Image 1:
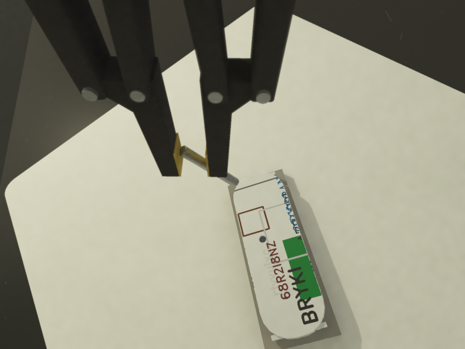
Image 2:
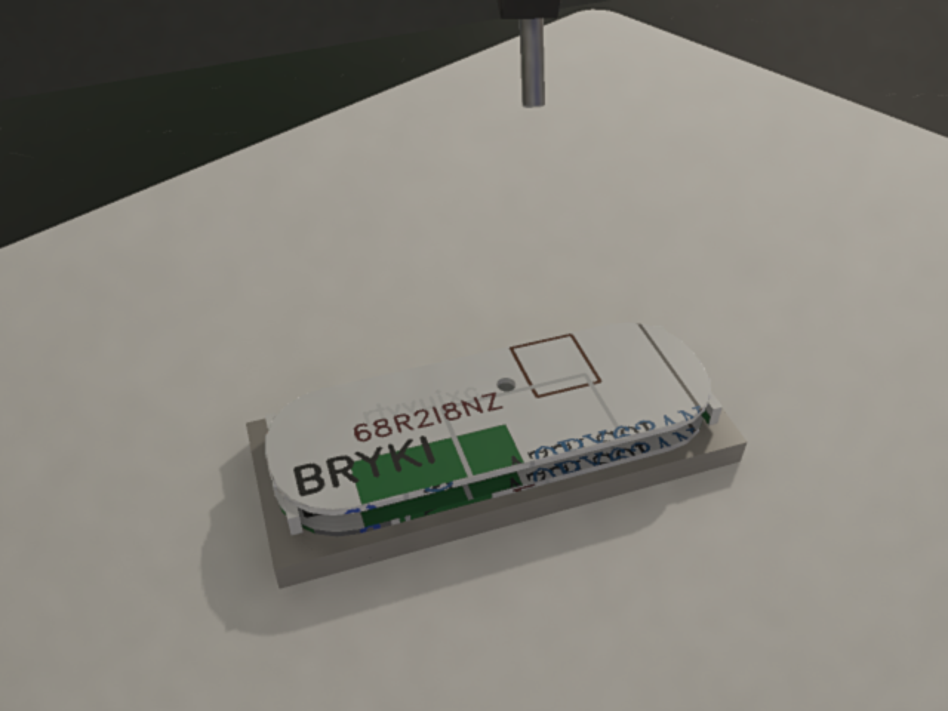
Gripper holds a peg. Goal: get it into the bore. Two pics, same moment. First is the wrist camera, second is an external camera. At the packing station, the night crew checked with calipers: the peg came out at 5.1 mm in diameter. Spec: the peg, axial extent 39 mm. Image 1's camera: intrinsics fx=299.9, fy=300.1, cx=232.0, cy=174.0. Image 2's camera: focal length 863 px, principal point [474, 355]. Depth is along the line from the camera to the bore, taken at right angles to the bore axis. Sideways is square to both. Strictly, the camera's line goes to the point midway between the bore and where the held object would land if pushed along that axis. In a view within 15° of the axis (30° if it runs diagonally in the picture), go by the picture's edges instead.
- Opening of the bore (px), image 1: [262, 239]
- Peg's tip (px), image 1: [235, 182]
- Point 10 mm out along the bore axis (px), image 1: [260, 234]
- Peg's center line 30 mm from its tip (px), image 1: [196, 159]
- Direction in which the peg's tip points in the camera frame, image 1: [0.62, 0.39, 0.68]
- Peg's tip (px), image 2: [533, 107]
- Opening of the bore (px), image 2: [506, 384]
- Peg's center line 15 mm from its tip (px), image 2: [531, 34]
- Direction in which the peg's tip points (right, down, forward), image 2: [0.05, 0.94, 0.34]
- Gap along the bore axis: 86.8 mm
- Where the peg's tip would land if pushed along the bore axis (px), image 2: [516, 384]
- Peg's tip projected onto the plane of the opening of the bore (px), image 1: [262, 235]

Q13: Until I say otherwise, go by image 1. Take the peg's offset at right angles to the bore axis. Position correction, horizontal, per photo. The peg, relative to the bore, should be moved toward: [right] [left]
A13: Left

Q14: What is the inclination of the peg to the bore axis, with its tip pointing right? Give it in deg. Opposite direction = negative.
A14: 22

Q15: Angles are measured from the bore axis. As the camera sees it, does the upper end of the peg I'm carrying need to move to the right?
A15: Yes

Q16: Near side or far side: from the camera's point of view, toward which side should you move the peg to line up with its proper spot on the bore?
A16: Near side

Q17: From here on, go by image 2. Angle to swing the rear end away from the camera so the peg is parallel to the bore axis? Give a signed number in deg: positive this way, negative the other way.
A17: -24
